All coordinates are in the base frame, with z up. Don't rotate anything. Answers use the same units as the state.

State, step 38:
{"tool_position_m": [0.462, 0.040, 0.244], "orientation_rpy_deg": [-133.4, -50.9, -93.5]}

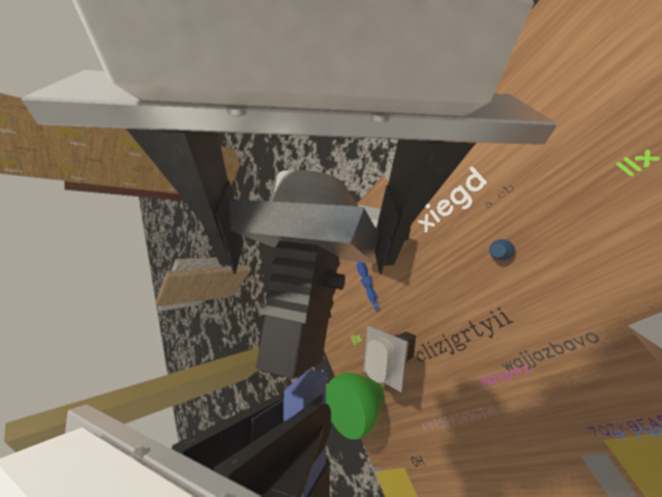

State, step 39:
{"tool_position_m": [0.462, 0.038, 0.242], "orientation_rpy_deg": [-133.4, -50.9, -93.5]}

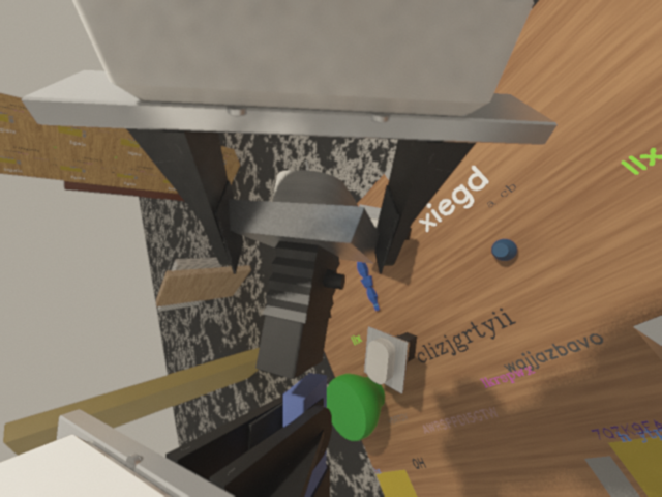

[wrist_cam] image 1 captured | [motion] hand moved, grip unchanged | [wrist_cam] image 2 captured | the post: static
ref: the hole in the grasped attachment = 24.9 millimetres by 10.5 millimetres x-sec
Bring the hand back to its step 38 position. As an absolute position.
[0.462, 0.040, 0.244]
